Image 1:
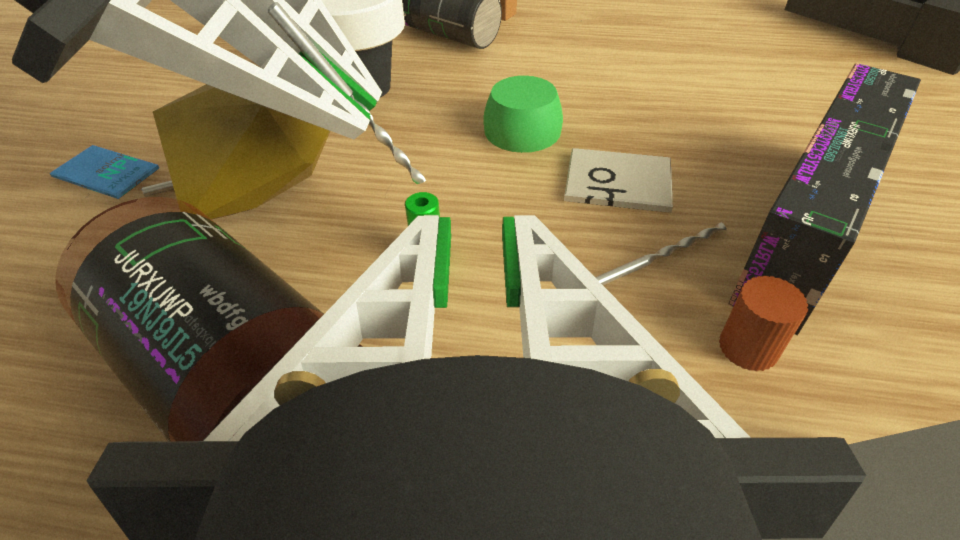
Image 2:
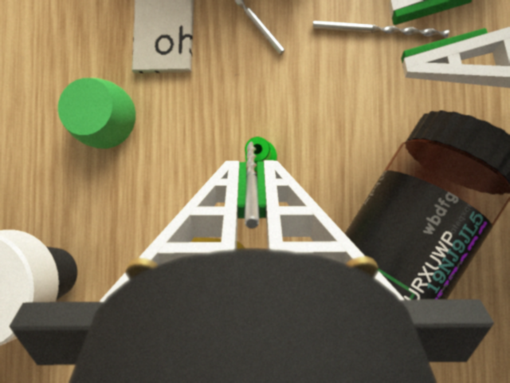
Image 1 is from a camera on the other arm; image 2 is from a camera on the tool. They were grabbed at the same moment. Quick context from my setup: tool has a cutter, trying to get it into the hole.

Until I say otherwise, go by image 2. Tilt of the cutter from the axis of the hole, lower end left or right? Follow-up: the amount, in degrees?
6 deg left
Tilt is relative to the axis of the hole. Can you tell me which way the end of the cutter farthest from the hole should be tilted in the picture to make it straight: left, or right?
Left
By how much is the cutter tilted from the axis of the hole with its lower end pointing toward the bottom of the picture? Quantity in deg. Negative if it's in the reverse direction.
-29
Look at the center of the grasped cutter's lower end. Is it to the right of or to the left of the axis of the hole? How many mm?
1.6 mm left
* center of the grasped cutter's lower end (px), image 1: (421, 181)
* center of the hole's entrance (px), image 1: (421, 201)
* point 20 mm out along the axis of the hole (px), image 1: (414, 147)
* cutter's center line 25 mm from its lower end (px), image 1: (368, 119)
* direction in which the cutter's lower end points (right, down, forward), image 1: [0.51, 0.58, 0.64]
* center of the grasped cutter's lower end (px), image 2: (251, 145)
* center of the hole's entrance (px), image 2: (257, 148)
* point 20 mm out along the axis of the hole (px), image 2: (251, 138)
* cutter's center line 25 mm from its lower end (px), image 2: (251, 169)
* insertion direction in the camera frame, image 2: [0.11, 0.06, 0.99]
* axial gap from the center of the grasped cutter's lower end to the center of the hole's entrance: 6.5 mm
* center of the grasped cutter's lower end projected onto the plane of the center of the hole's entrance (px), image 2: (253, 148)
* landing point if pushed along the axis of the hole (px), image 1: (423, 198)
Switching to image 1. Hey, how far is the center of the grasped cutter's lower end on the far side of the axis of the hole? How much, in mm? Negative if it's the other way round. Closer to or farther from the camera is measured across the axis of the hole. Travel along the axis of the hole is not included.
+1.5
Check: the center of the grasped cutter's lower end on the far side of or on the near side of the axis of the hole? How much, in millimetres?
1.5 mm to the far side
